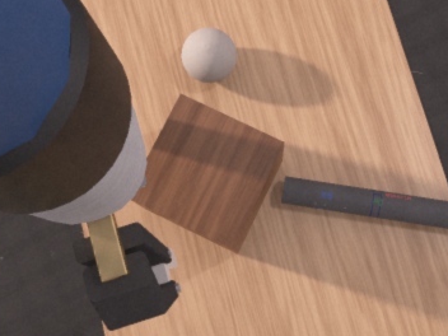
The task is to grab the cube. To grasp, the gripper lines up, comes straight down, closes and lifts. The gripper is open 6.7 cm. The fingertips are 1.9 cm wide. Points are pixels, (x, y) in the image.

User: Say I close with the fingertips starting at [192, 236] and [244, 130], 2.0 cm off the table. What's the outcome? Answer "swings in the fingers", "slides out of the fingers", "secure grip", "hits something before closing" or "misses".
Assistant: secure grip
